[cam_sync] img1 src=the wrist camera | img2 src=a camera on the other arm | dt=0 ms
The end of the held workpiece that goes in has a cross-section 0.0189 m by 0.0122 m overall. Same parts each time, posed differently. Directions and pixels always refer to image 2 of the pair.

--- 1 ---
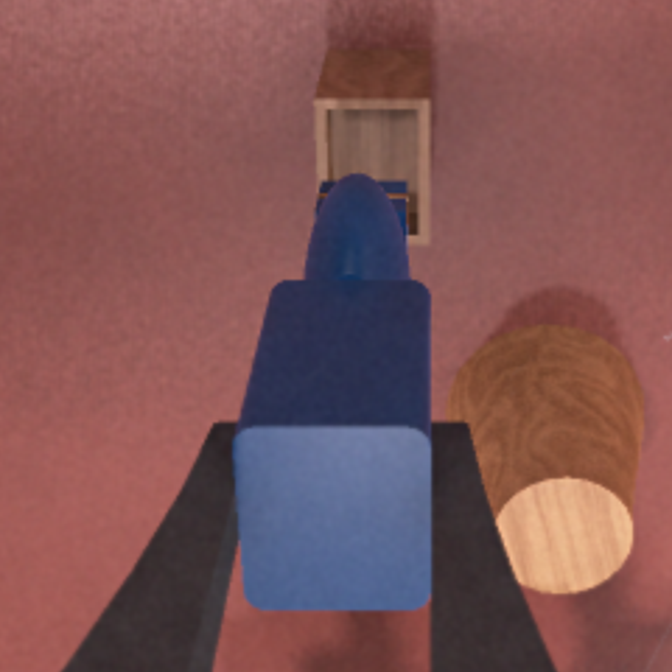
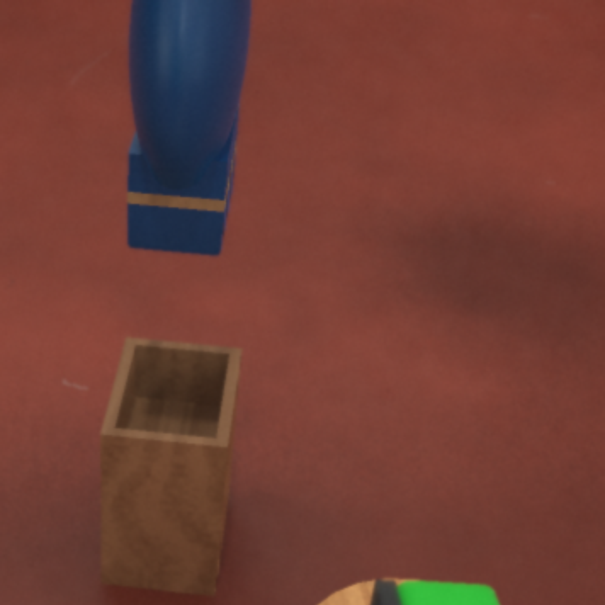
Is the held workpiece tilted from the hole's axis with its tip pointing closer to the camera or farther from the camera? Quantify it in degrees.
0°
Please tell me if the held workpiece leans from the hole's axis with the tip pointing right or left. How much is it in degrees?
0°
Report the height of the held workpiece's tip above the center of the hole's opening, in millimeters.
28.0 mm

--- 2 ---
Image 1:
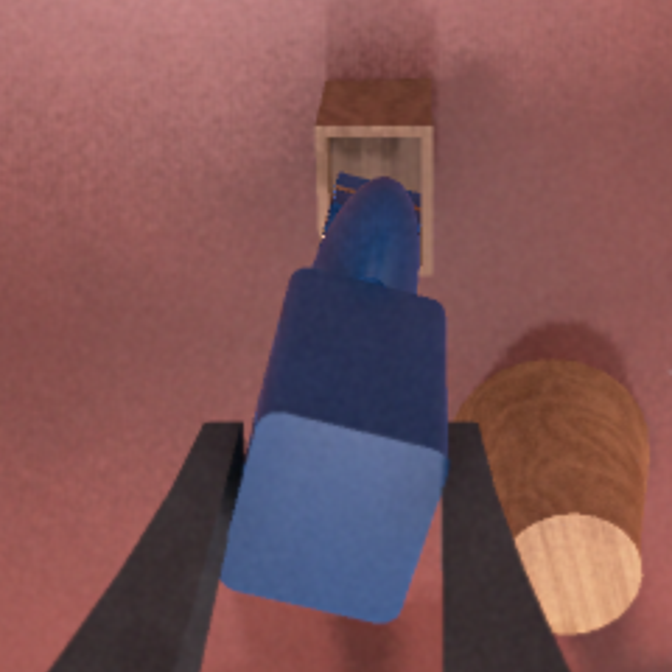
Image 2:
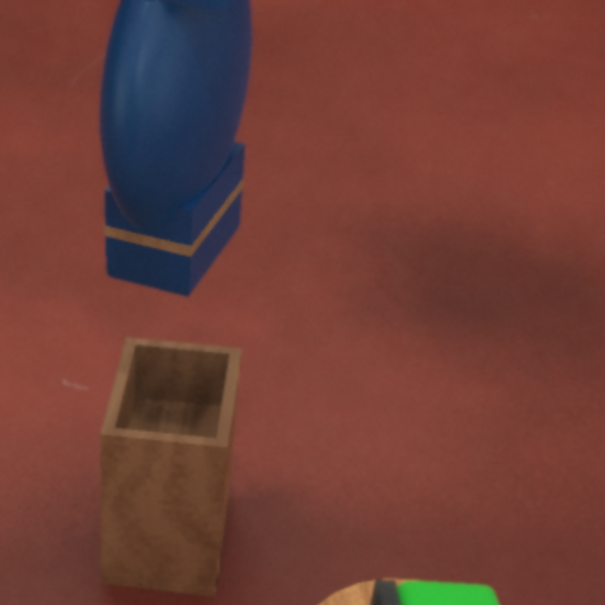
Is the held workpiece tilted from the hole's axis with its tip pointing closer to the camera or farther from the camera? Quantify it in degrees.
Farther, 2°
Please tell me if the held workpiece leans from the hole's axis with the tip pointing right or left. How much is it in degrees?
Right, 1°
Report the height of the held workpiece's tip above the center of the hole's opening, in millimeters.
21.6 mm

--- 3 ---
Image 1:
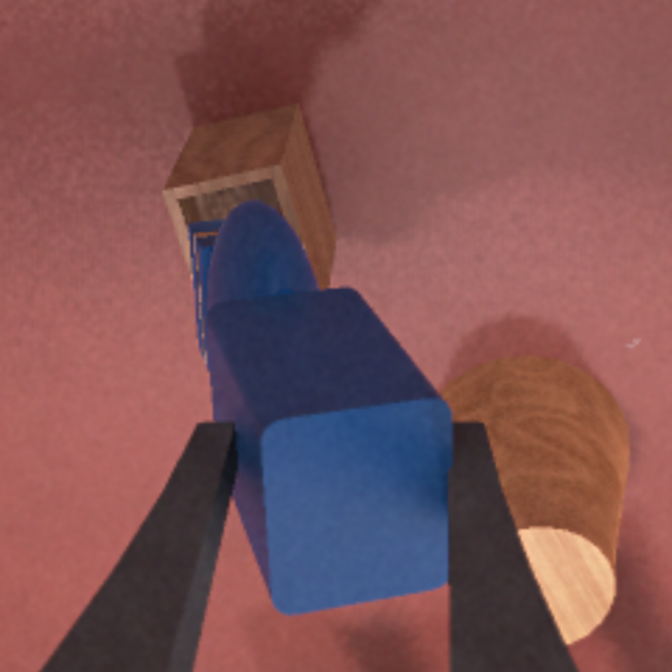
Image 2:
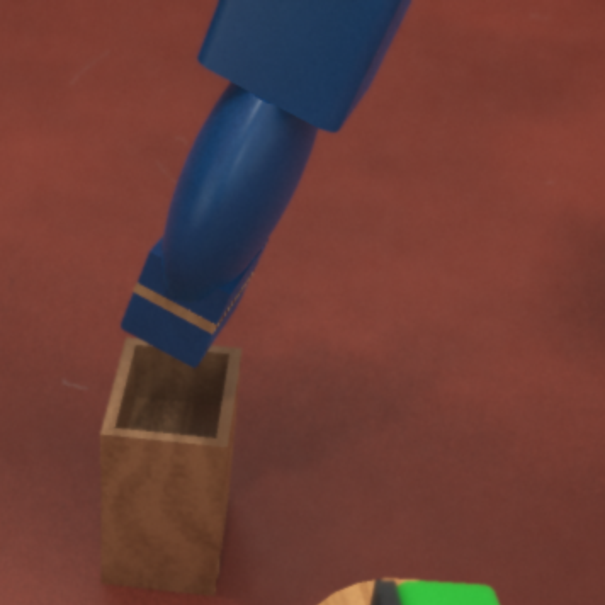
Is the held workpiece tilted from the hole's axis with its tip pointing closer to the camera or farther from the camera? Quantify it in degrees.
Farther, 1°
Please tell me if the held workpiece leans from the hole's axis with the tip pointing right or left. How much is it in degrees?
Left, 18°
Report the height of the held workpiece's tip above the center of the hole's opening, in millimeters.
11.5 mm

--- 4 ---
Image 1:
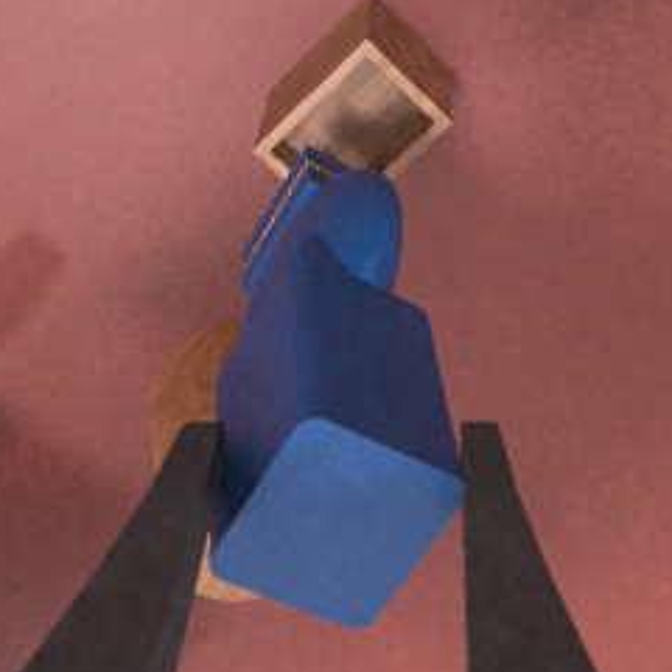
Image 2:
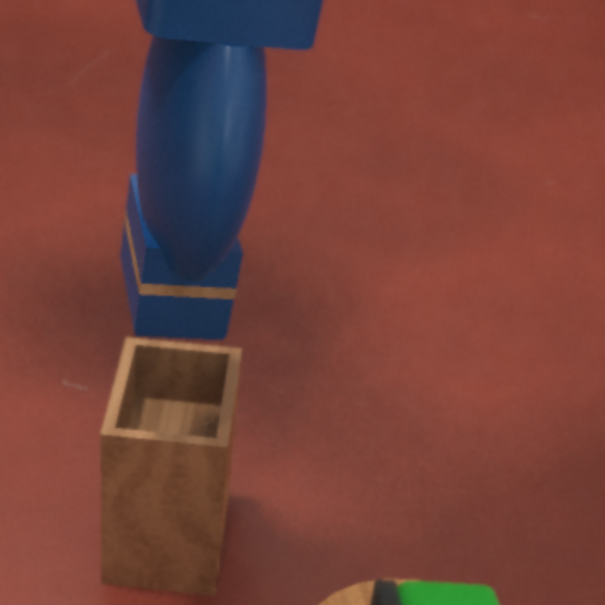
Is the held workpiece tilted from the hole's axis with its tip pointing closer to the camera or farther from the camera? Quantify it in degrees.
Closer, 1°
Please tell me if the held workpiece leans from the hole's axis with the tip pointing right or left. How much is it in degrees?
Left, 6°
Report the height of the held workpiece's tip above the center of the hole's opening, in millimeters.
19.7 mm
